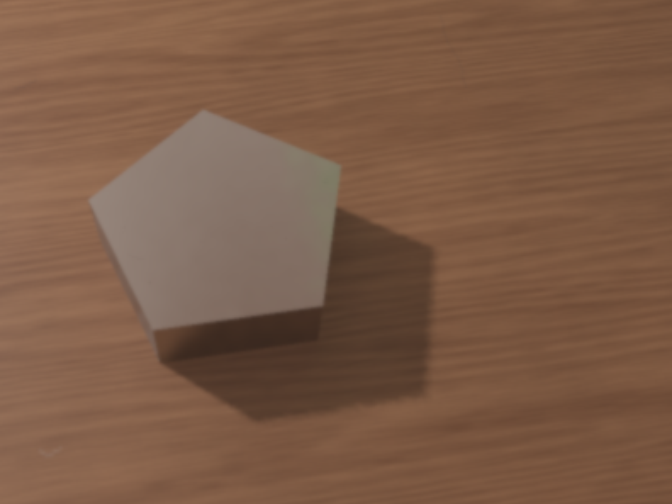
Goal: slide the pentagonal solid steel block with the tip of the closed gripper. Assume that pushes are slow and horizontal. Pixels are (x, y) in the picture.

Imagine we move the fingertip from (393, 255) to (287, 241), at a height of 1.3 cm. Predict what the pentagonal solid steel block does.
It slides along with almost no turn.

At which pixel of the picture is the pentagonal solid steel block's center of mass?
(222, 237)
